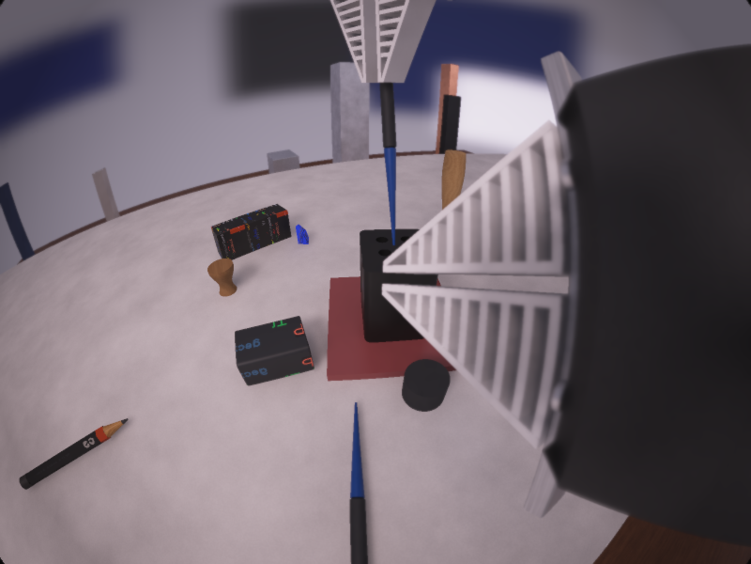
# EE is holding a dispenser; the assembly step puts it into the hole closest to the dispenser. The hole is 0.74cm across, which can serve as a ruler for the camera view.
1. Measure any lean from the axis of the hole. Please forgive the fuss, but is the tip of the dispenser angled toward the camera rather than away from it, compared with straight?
Yes
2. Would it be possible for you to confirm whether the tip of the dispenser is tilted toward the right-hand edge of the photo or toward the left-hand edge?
It is tilted toward the right-hand edge.
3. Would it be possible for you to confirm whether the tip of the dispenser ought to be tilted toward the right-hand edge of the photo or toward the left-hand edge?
It ought to be tilted toward the left-hand edge.
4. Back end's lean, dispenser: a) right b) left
b
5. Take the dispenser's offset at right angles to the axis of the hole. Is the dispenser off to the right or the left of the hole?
It's off to the right.
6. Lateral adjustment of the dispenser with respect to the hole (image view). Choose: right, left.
Left
